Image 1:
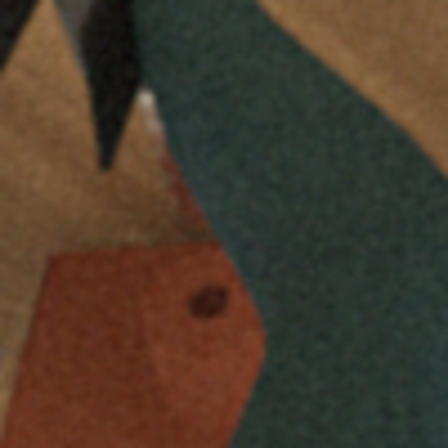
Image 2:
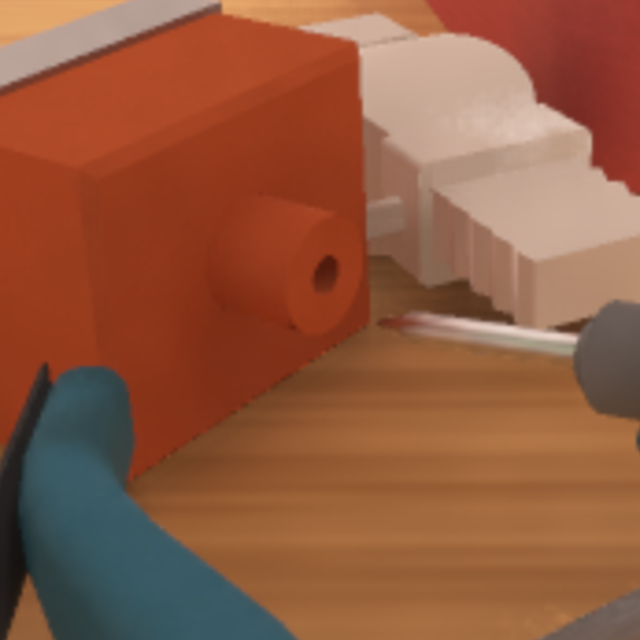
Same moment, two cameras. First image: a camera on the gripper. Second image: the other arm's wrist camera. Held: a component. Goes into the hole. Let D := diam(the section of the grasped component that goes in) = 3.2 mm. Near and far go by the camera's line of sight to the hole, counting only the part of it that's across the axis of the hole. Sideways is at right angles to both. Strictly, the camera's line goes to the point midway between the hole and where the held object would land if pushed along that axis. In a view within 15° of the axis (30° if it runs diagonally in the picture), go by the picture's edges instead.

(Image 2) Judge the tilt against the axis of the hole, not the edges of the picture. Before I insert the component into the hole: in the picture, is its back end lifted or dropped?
Lifted
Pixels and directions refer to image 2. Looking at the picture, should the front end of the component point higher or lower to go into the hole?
higher
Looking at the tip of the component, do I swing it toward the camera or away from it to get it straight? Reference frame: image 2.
Toward
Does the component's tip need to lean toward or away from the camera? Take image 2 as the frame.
It needs to lean toward the camera.
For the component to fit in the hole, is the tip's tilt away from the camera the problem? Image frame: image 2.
Yes
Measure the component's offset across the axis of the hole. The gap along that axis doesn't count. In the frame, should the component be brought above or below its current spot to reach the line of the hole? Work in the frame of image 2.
Above
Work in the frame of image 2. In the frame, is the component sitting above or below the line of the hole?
Below
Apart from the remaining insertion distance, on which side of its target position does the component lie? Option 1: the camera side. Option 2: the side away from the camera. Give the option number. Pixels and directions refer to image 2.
2
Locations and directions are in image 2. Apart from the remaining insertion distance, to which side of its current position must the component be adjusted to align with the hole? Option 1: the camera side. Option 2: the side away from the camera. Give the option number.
1
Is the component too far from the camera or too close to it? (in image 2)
Too far from the camera, by 2.0 mm.
